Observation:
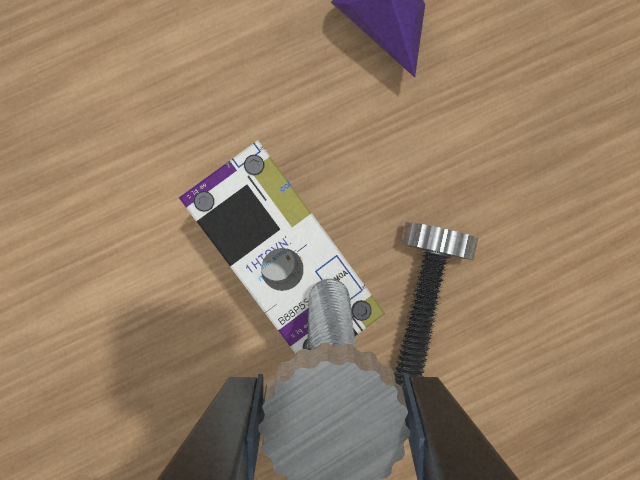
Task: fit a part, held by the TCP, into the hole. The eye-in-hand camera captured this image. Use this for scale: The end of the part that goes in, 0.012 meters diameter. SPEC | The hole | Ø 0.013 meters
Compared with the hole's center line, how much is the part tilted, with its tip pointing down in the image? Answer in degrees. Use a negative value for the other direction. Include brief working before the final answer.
Tip at (329, 297)
50 mm back along its center line: (332, 371)
If it were straight, that would be at (353, 317)
The difference has a component of 55.5 px down in the image
At about 4.49 px/mm, that's 55.5 / 4.49 = 12.4 mm
Its back end leans asin(12.4 / 50) = 14° that way, so its tip points up in the image
Final answer: -14
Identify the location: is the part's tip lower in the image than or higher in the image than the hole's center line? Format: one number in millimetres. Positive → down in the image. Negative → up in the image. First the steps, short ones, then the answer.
Tip at (329, 297), hole at (282, 269)
Gap along the axis ≈ 12.8 mm
Pushed straight in, it lands at (324, 293)
Its miss has a component of 24.3 px down in the image
Scale that way ≈ 3.29 px/mm
Offset = 24.3 / 3.29 = 7.4 mm
Final answer: 7.4
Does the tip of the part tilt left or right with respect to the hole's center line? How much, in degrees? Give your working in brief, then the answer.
Tip at (329, 297)
50 mm back along its center line: (332, 371)
If it were straight, that would be at (353, 317)
The difference has a component of 20.4 px left
At about 4.47 px/mm, that's 20.4 / 4.47 = 4.6 mm
Its back end leans asin(4.6 / 50) = 5° that way, so its tip points right
Final answer: right, 5°
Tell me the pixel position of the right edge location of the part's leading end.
(349, 297)
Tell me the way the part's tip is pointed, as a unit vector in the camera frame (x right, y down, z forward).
[0.00, -0.26, 0.97]
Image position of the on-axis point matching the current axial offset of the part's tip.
(284, 271)
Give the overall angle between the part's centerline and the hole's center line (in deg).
15°
